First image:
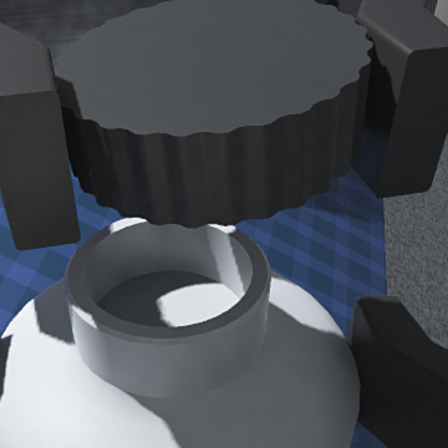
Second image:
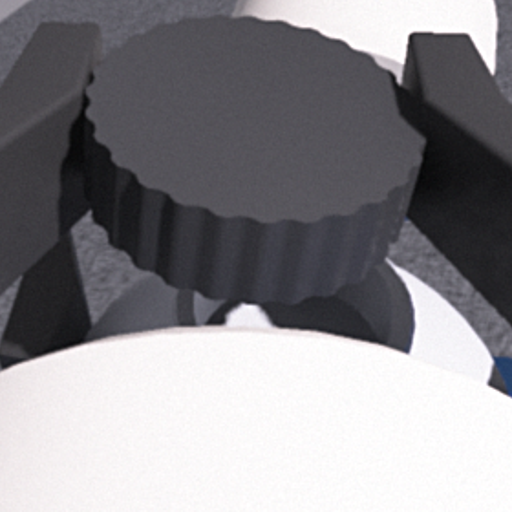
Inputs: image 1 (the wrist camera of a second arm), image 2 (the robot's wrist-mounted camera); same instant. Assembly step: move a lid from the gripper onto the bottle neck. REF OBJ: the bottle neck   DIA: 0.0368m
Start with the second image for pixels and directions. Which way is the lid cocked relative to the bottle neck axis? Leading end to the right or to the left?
Left

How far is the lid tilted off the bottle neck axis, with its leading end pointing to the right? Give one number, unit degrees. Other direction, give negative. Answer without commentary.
-6

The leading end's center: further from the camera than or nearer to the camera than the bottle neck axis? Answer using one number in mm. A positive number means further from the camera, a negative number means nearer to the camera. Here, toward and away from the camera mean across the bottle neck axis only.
+0.1

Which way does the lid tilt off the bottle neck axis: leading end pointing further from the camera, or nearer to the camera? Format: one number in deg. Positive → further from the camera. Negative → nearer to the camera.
-2

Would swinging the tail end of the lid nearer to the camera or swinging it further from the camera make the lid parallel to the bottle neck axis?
Nearer

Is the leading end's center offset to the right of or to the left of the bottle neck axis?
Left
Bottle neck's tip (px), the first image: [167, 267]
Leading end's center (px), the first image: [212, 138]
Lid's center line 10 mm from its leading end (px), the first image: [207, 74]
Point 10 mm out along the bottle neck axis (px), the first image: [165, 220]
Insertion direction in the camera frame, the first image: [0.02, 0.73, 0.68]
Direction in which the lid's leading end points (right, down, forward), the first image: [0.12, 0.69, 0.71]
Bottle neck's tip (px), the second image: [293, 302]
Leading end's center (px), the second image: [244, 180]
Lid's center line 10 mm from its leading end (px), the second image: [253, 122]
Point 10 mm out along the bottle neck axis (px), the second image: [296, 255]
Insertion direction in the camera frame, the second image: [-0.01, 0.83, 0.56]
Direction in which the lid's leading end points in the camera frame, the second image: [-0.11, 0.83, 0.54]
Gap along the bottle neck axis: 24.1 mm
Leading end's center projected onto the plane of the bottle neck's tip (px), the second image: [242, 298]
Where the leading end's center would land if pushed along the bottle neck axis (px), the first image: [209, 262]
